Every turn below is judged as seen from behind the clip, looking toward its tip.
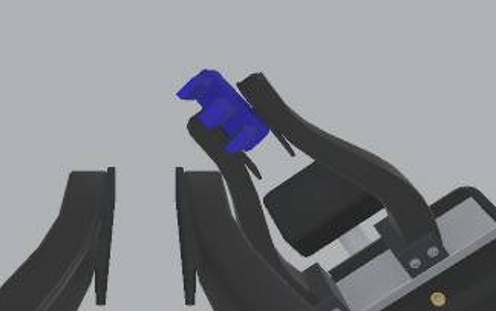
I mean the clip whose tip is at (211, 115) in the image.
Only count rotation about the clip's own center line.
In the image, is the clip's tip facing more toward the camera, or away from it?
Toward
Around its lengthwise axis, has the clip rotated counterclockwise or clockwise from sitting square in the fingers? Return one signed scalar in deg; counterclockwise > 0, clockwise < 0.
-8
